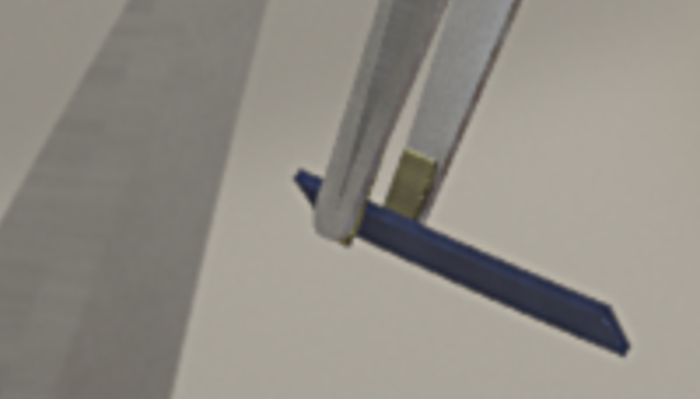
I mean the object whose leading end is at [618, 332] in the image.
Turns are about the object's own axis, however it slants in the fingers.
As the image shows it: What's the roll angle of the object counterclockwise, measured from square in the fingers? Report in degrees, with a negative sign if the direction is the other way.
-29.3
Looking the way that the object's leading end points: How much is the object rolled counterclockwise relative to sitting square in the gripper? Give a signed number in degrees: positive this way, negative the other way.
29.3
